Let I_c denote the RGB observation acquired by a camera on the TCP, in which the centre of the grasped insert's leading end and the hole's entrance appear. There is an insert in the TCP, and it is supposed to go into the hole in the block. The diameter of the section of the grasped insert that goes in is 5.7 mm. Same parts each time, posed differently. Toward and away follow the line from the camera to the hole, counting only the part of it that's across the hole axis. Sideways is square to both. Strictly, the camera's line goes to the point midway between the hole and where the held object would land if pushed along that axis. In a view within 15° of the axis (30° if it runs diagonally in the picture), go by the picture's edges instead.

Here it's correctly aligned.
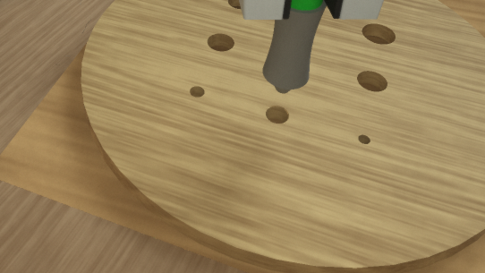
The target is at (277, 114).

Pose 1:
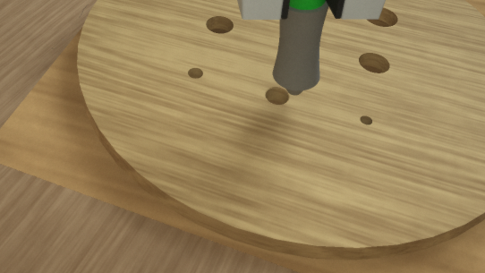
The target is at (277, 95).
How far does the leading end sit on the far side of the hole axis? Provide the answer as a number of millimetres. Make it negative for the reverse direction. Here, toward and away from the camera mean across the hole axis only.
-0.7
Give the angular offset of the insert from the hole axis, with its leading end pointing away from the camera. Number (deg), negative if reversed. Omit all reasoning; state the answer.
0
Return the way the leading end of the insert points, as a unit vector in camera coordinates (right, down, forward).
[0.07, 0.78, 0.62]

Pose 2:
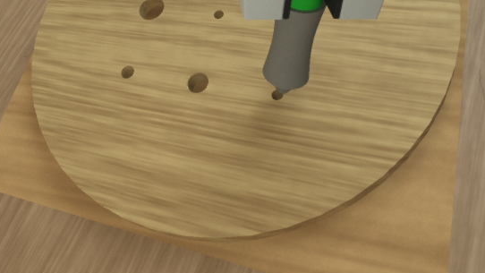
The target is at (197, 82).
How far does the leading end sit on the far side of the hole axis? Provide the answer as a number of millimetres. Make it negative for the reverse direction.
-15.8
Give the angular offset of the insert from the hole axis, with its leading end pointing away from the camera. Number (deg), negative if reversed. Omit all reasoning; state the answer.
-10
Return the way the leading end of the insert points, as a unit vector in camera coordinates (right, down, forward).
[-0.01, 0.77, 0.64]
